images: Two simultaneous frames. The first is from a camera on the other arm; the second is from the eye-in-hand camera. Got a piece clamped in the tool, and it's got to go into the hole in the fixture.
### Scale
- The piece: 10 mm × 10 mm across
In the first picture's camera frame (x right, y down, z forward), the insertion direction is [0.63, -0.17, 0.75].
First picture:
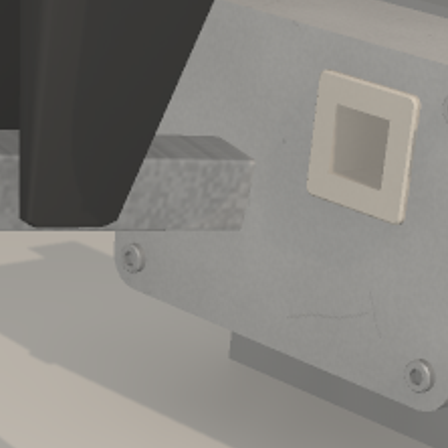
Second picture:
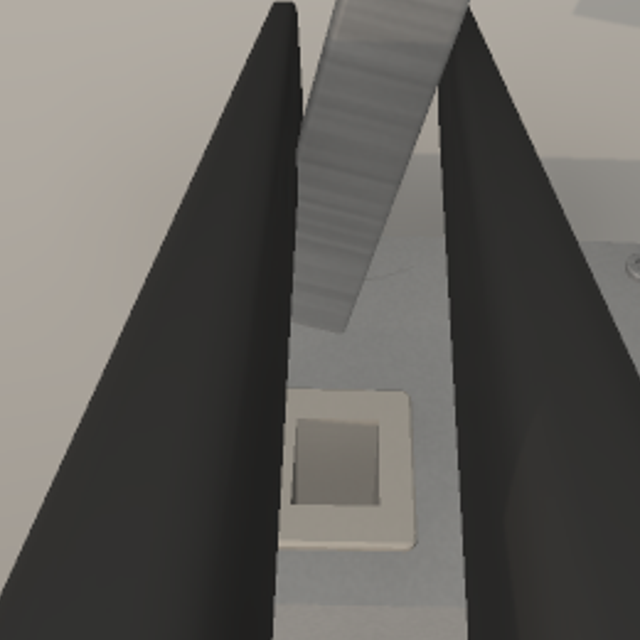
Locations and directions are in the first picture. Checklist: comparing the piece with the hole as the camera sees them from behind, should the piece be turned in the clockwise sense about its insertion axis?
No
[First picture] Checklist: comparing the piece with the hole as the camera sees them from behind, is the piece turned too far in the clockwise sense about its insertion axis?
Yes
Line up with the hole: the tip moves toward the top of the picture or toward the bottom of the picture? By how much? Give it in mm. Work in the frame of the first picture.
Up, 2.7 mm
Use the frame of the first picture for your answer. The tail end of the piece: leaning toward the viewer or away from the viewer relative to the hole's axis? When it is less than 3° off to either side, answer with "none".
Away
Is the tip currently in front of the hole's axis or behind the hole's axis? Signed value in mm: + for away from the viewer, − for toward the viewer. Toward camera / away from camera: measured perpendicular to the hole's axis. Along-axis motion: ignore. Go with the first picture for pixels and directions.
-3.3
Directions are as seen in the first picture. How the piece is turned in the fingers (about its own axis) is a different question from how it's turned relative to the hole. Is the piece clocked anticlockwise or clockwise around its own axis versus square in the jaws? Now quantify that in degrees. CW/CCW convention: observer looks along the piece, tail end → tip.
Clockwise, 6°
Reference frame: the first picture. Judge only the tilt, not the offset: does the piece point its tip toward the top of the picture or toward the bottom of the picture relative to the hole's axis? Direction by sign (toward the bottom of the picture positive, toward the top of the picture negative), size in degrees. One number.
7
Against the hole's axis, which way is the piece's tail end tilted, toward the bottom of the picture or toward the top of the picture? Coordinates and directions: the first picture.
Up
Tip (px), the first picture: (228, 183)
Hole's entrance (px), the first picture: (358, 147)
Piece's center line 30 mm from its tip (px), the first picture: (29, 180)
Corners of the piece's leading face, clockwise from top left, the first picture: (216, 134), (256, 161), (240, 231), (201, 204)
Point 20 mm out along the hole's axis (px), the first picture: (263, 158)
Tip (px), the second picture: (306, 282)
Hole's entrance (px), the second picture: (336, 460)
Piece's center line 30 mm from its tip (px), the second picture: (370, 83)
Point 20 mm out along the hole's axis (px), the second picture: (340, 357)
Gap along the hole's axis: 30.7 mm
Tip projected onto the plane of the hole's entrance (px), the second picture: (304, 448)
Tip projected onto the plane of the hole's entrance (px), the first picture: (377, 163)
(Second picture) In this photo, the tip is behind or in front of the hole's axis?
Behind
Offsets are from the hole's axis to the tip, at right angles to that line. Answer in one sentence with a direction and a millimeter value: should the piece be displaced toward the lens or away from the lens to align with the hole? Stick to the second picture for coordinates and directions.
It should be displaced 1.5 mm toward the lens.
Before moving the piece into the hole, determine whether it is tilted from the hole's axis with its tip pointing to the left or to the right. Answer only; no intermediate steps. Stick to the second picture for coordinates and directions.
Left
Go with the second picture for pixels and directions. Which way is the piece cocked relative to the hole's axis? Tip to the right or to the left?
Left
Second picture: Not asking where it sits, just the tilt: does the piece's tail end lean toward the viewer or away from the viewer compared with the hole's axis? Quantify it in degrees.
Toward, 3°
